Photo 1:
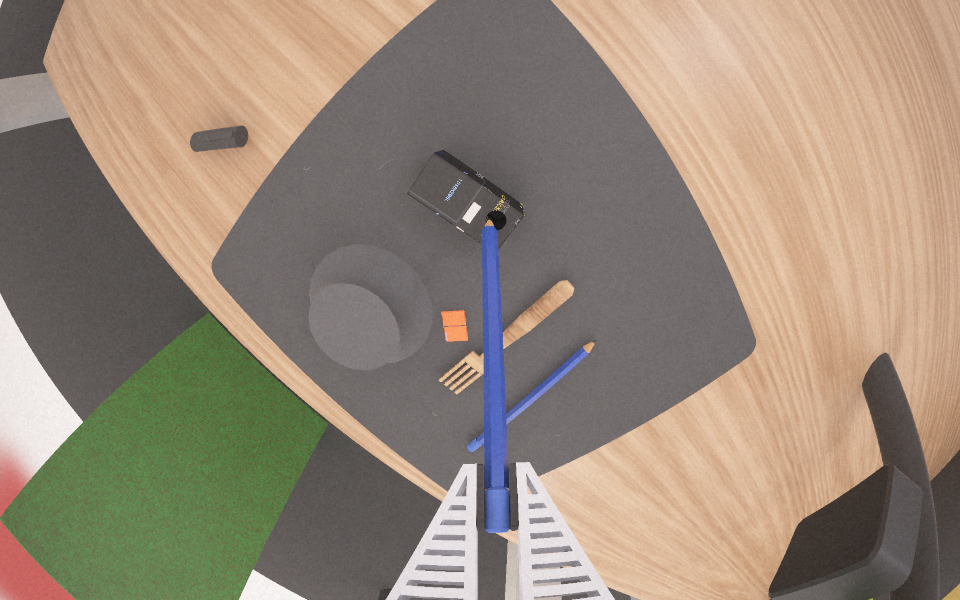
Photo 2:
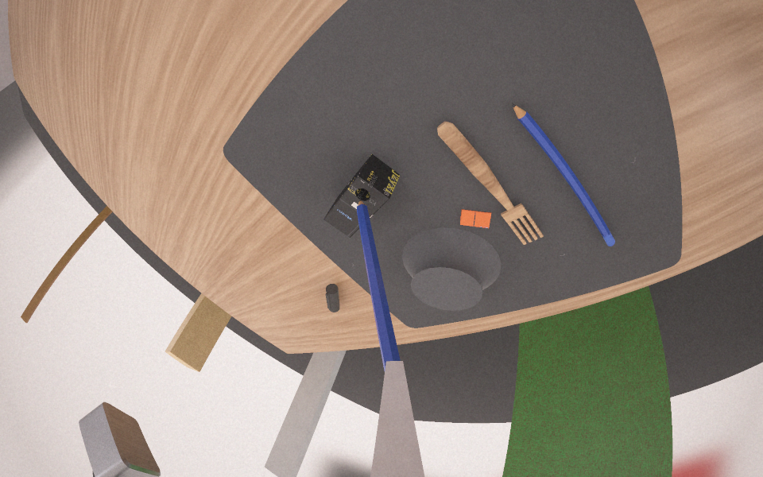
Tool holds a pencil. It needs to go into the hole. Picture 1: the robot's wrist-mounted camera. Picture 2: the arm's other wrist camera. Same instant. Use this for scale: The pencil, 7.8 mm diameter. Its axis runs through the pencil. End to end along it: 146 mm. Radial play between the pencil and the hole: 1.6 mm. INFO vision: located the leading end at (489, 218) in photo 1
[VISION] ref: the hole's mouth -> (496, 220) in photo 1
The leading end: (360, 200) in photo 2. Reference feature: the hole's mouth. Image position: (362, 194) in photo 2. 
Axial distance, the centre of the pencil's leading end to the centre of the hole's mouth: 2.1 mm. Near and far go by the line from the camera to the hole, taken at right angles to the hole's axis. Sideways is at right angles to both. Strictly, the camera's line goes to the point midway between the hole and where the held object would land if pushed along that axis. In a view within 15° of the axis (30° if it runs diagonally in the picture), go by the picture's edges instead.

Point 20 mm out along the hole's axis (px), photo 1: (494, 229)
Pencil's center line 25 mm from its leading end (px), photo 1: (490, 251)
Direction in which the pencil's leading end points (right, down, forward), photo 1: [0.00, -0.78, 0.63]
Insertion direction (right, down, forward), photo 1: [0.08, -0.43, 0.90]
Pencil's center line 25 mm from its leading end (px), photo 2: (364, 222)
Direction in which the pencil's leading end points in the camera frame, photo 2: [-0.16, -0.65, 0.74]
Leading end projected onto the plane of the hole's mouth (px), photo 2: (361, 198)
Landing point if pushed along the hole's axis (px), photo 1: (489, 217)
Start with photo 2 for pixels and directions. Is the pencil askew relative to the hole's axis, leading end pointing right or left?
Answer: Left
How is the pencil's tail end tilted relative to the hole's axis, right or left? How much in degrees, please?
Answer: Right, 20.9°
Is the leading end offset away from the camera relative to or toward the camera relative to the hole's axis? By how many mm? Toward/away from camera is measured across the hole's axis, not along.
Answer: Away, 3.8 mm
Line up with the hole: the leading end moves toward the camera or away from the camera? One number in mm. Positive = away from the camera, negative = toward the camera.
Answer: -3.8
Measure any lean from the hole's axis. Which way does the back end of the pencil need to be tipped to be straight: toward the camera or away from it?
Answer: The back end needs to be tipped away from the camera.
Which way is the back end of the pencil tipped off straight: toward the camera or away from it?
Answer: The back end is tipped toward the camera.
